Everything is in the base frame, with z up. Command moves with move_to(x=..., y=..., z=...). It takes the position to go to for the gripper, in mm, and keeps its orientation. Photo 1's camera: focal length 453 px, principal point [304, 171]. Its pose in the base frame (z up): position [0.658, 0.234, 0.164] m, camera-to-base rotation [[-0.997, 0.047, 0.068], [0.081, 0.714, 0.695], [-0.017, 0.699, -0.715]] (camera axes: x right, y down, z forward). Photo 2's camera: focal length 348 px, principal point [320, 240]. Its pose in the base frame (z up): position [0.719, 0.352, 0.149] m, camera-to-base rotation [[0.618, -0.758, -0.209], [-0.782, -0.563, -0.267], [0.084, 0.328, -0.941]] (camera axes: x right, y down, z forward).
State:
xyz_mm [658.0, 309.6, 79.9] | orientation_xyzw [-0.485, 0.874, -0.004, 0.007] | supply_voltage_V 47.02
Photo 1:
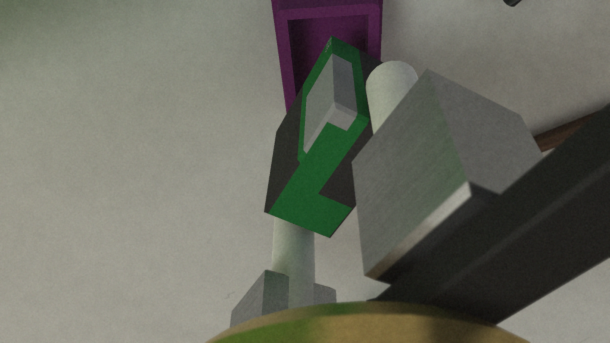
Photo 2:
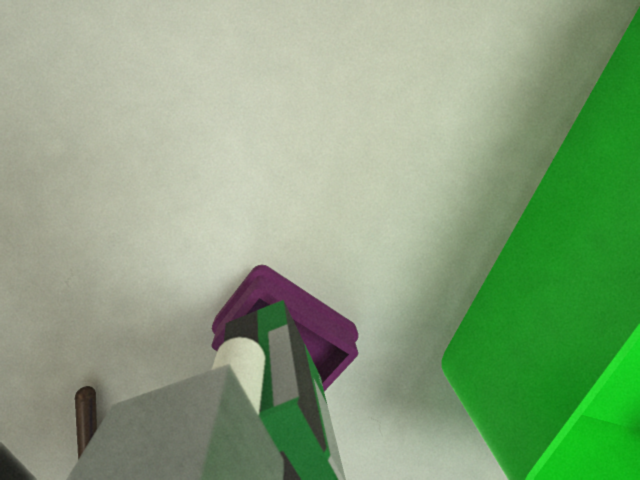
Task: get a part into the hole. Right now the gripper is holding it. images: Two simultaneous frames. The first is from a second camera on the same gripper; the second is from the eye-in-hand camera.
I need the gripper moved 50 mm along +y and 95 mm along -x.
move_to(x=563.0, y=359.6, z=79.9)
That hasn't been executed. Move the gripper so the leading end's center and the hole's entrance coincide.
move_to(x=657.5, y=305.0, z=75.6)
